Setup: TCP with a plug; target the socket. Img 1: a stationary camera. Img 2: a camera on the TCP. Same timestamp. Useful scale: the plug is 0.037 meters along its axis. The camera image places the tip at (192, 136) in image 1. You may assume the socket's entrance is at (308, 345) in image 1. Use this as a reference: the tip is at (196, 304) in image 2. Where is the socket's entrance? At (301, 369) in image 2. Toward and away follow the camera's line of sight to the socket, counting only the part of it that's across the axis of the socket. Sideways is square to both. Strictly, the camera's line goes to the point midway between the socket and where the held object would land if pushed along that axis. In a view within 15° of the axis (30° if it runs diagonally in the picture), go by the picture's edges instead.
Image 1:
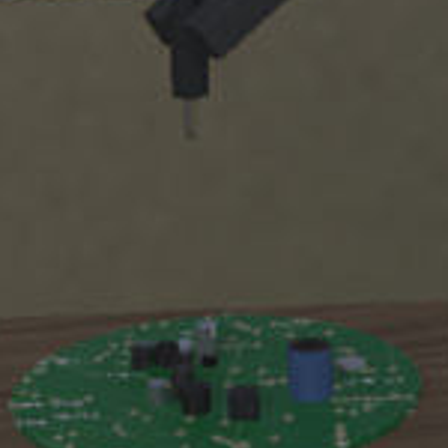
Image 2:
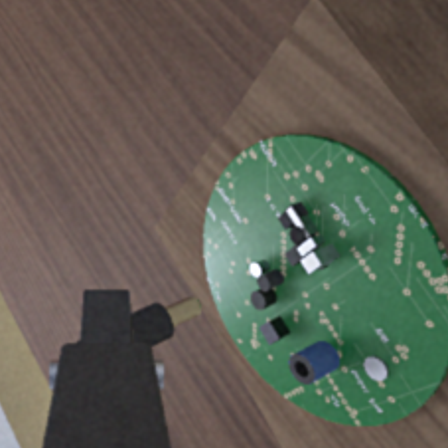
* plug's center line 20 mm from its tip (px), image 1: (189, 59)
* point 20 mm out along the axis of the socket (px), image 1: (304, 264)
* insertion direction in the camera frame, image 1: [0.06, 0.99, 0.09]
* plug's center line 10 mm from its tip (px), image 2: (165, 318)
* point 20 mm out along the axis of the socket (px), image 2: (256, 393)
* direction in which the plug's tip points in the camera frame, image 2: [0.85, -0.34, 0.41]
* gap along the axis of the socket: 44.0 mm
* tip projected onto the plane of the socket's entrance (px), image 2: (313, 254)
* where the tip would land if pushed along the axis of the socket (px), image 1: (202, 305)
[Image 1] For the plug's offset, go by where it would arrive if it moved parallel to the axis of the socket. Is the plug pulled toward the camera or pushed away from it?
pushed
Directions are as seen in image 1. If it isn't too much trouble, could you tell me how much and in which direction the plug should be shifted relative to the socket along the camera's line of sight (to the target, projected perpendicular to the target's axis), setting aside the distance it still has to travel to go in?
32.7 mm toward the camera
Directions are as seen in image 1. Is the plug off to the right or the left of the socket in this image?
The left
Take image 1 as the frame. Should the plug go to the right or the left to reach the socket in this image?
The right
